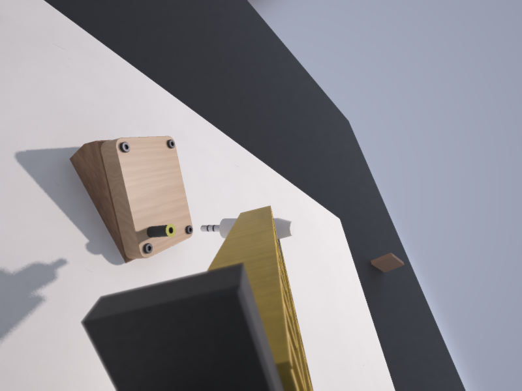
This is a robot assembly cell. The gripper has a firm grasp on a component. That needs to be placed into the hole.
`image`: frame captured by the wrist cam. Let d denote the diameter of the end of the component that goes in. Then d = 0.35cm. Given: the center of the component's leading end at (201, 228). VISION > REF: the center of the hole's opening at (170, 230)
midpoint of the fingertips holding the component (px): (260, 225)
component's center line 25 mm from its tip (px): (243, 228)
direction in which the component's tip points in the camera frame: [-0.91, 0.04, 0.42]
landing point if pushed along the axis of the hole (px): (170, 230)
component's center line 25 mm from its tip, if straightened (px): (242, 224)
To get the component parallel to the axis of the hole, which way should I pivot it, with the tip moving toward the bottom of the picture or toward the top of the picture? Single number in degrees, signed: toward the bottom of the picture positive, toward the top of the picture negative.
4
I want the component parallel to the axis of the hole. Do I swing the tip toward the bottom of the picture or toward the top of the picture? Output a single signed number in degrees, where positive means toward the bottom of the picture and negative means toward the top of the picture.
4
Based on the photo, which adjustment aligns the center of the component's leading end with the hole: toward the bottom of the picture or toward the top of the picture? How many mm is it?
0.3 mm up
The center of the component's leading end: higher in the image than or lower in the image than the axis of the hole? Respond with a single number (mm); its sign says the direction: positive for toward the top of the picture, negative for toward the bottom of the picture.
-0.3
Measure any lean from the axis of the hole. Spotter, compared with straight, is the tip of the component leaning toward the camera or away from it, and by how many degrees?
Toward the camera, 2°
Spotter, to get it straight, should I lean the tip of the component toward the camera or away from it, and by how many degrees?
Away from the camera, 2°
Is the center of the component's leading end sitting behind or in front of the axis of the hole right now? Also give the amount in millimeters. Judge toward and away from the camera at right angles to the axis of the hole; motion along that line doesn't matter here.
0.5 mm in front
